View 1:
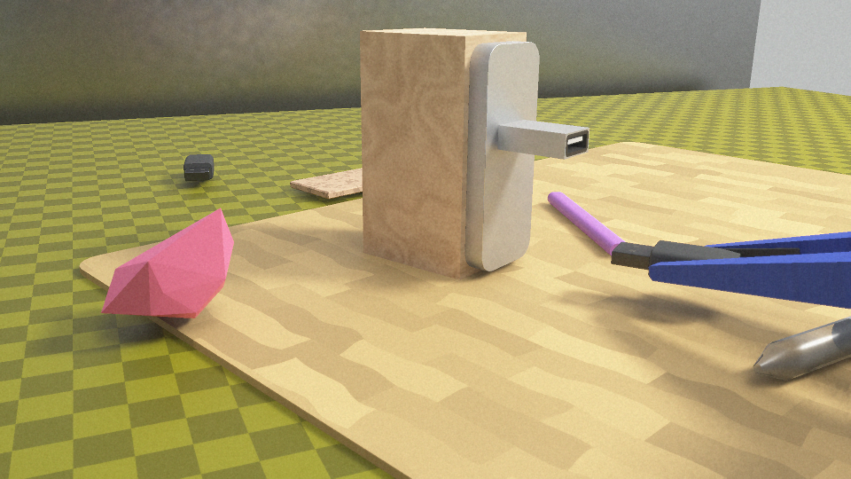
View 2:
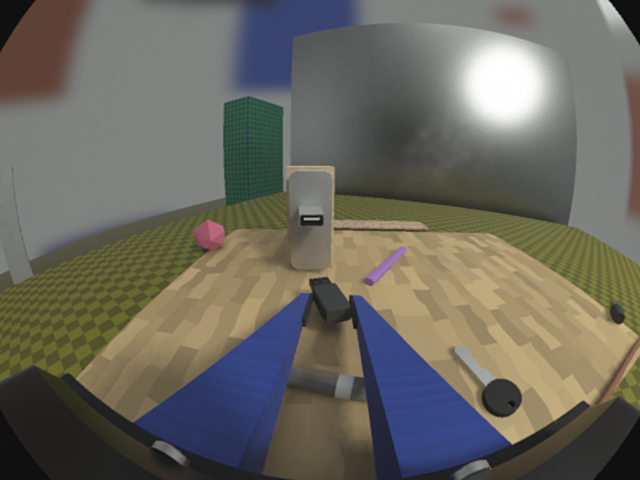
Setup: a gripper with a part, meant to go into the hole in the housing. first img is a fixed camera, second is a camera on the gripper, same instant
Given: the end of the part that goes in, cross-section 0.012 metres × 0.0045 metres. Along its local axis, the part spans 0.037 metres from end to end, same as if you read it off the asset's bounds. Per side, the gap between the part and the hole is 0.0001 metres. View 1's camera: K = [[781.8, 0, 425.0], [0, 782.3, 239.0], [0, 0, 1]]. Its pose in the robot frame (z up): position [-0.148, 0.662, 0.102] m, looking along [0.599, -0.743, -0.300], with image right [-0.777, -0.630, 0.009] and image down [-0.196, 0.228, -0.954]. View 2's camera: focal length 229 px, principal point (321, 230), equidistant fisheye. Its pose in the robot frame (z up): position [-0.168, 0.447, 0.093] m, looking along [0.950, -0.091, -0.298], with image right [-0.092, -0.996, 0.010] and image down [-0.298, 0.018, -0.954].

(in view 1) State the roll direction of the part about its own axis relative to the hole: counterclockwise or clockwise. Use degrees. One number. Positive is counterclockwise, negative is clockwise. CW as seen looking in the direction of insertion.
-1
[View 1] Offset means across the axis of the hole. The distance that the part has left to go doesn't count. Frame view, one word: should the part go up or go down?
up
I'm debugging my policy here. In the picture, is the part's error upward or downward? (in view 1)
Downward
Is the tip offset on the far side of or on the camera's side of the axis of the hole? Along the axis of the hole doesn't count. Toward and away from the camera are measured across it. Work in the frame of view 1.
Far side
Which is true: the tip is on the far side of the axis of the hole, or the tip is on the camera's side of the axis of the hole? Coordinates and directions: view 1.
Far side
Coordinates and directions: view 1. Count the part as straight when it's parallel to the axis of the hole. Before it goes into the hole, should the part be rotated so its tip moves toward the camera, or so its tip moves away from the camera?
It should be rotated so its tip moves away from the camera.
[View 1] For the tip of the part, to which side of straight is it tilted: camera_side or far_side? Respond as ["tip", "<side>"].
["tip", "camera_side"]
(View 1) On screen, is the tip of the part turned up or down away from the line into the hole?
down
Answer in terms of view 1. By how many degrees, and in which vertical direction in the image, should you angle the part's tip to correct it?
3° up
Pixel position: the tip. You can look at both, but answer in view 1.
(615, 252)
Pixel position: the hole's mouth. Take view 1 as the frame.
(577, 143)
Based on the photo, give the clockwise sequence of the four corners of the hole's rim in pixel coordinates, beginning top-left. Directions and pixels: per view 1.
(568, 138), (586, 133), (585, 148), (567, 153)
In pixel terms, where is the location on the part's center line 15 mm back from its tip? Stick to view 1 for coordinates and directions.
(663, 259)
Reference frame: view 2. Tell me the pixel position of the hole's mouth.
(311, 220)
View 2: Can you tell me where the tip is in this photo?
(318, 280)
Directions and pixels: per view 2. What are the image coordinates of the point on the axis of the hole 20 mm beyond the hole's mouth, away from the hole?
(313, 230)
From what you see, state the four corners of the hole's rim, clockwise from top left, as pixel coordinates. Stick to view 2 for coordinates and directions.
(301, 217), (321, 216), (321, 224), (301, 224)
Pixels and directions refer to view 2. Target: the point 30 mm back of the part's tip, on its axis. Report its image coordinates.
(334, 308)
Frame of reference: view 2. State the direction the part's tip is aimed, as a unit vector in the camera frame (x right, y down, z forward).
[-0.29, -0.29, 0.91]
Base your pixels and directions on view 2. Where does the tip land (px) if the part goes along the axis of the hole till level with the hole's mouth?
(316, 269)
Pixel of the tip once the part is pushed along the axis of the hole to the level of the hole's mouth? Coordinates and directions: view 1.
(574, 243)
